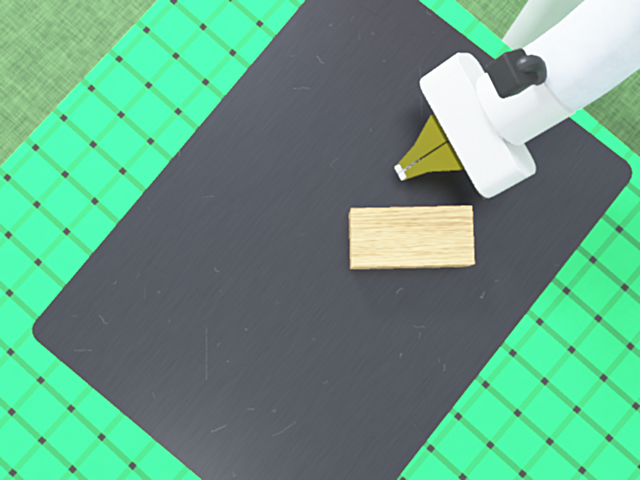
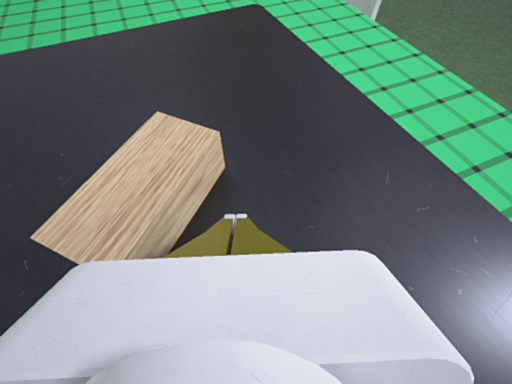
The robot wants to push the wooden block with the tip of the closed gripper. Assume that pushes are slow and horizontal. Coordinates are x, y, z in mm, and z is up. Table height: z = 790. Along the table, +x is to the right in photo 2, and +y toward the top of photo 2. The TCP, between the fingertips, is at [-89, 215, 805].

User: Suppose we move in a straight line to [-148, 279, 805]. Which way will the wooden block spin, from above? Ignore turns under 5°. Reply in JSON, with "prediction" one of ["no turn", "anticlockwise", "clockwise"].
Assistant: {"prediction": "anticlockwise"}

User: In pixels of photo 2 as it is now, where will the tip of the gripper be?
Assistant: [166, 153]
